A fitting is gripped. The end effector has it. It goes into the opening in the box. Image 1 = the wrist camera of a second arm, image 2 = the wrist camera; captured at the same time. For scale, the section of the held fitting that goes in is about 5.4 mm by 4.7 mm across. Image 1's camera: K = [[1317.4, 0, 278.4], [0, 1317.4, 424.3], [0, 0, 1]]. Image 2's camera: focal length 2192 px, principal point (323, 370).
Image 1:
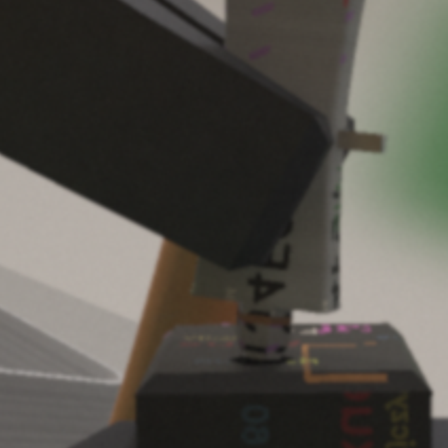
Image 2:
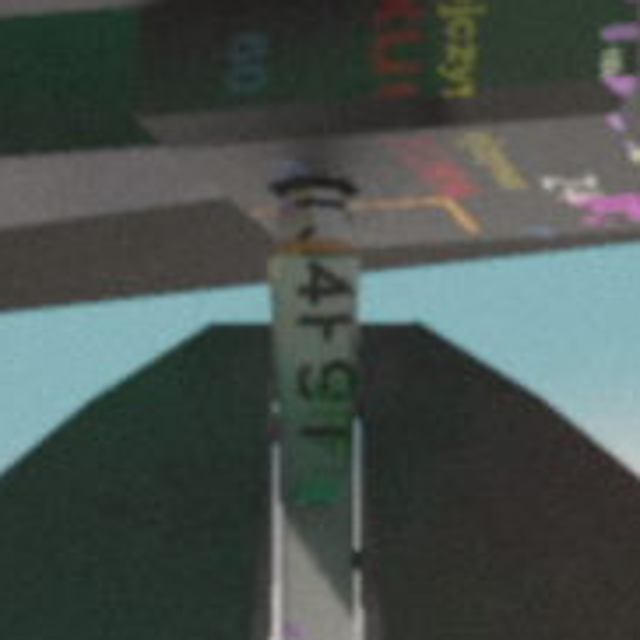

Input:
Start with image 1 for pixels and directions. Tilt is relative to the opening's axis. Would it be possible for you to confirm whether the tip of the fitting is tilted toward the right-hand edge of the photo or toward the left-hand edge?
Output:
It is tilted toward the left-hand edge.
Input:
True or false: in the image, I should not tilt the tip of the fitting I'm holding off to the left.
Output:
True
